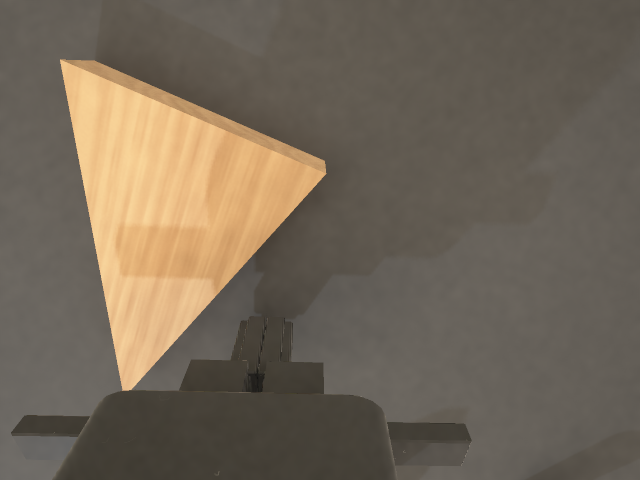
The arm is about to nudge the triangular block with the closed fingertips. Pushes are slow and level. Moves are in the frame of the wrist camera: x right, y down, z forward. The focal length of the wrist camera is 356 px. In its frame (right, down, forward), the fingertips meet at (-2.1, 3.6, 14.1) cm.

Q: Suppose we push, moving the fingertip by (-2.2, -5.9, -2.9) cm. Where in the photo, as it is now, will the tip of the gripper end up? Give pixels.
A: (182, 164)

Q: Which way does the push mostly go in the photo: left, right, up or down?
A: up

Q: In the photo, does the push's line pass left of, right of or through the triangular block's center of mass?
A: Right of it

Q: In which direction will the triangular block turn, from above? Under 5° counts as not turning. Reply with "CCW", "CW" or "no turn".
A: CCW
